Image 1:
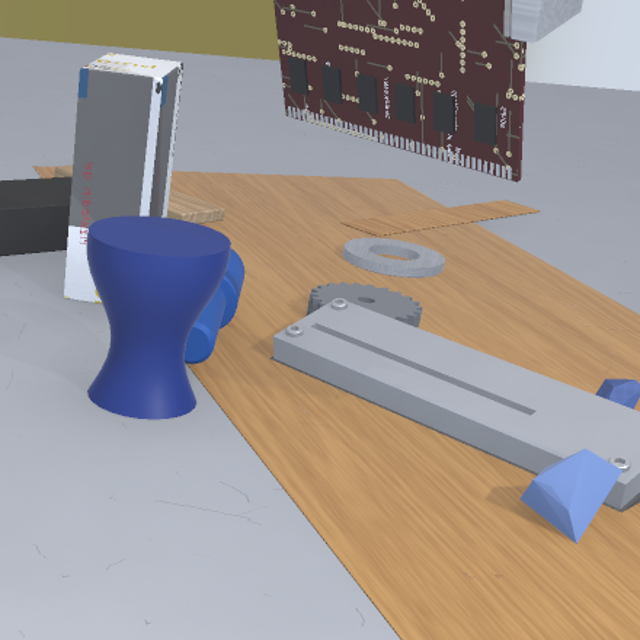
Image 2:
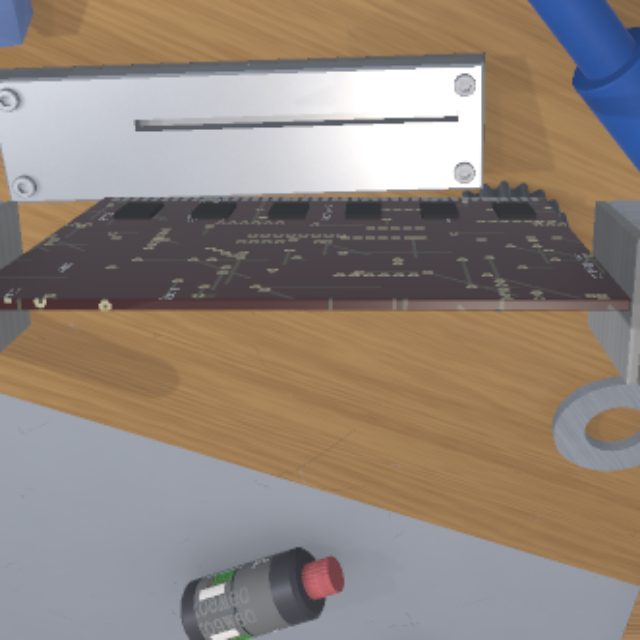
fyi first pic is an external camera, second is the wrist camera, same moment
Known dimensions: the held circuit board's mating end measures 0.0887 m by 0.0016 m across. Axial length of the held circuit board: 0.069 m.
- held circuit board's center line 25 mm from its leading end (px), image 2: [316, 228]
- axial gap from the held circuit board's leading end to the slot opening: 7.5 cm
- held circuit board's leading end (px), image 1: [394, 145]
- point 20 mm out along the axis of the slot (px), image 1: [419, 313]
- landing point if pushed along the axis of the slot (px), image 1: [382, 357]

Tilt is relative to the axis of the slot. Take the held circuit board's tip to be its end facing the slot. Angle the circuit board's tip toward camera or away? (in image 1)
toward

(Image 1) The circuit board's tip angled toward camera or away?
away

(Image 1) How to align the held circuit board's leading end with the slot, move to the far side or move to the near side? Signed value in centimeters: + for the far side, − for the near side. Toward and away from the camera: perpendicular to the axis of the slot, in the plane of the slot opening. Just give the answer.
-0.5

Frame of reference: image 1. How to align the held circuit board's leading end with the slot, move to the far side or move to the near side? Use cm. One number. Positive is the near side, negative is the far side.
0.5
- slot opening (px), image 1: [415, 366]

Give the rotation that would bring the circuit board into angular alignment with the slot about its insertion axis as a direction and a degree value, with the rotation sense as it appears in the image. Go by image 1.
anticlockwise 1.9 deg

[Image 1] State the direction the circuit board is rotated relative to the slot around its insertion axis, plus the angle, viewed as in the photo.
clockwise, 1.9°
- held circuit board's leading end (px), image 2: [324, 200]
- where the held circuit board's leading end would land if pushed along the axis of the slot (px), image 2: [338, 110]

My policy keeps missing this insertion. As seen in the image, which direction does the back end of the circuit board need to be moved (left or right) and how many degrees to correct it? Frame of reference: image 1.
Right, 4.8 degrees
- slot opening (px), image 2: [296, 120]
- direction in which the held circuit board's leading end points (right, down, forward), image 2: [0.00, -0.28, 0.96]
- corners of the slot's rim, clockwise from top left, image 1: [311, 327], [317, 323], [535, 410], [529, 415]
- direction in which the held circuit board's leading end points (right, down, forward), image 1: [0.20, 0.70, 0.68]
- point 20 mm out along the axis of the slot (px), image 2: [290, 140]
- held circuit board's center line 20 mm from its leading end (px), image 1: [391, 83]
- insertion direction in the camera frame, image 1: [0.09, 0.78, 0.62]
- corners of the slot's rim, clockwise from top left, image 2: [135, 119], [457, 109], [457, 121], [137, 131]
